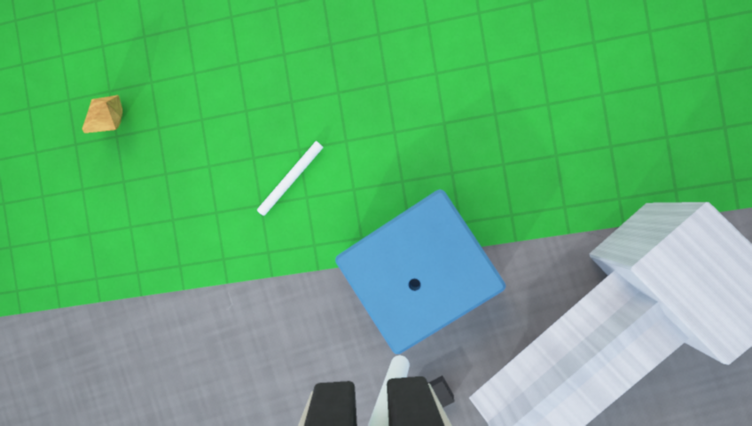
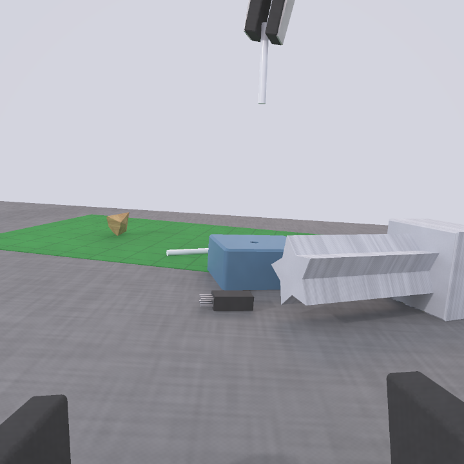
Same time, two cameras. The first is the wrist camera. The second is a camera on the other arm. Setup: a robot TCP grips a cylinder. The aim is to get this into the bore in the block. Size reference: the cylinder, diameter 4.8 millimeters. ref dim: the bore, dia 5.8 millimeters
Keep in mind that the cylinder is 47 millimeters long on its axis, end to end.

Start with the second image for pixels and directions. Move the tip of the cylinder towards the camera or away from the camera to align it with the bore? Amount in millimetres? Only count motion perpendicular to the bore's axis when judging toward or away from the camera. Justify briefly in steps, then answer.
Tip at [261, 103], bore at [254, 242]
Gap along the axis ≈ 89.9 mm
Pushed straight in, it lands at [251, 243]
Its miss has a component of 1.6 px towards the camera
Scale that way ≈ 0.27 px/mm
Offset = 1.6 / 0.27 = 5.9 mm
=> 5.9 mm away
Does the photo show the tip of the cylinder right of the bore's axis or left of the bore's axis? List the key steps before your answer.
Tip at [261, 103], bore at [254, 242]
Gap along the axis ≈ 89.9 mm
Pushed straight in, it lands at [251, 243]
Its miss has a component of 2.2 px left
Scale that way ≈ 1.5 px/mm
Offset = 2.2 / 1.5 = 1.5 mm
=> Left
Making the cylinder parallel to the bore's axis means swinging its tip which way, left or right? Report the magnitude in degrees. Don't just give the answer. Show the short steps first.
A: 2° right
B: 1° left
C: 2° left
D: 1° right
Tip at [261, 103]
30 mm back along its center line: [264, 53]
If it were straight, that would be at [265, 53]
The difference has a component of 1.4 px left
At about 1.62 px/mm, that's 1.4 / 1.62 = 0.9 mm
Its rear end leans asin(0.9 / 30) = 2° that way, so its tip points right
=> C
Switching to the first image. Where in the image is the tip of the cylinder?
[400, 364]
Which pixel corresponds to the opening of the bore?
[414, 284]
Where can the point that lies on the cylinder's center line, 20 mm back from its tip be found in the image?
[390, 395]
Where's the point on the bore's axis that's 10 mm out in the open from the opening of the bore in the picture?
[413, 288]
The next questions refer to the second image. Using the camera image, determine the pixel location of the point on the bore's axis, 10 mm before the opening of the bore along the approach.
[255, 227]
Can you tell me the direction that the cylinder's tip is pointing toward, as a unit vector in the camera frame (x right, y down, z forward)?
[-0.03, 0.99, 0.15]
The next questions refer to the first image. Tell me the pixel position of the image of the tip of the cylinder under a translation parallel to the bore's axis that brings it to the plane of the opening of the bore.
[415, 297]
